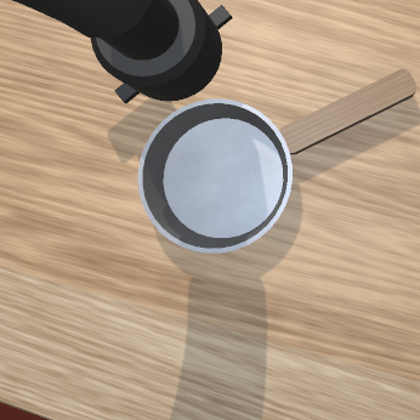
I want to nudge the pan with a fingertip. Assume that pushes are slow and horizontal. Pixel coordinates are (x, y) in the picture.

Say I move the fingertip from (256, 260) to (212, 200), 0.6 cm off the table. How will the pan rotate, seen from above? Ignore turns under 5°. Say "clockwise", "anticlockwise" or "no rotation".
clockwise
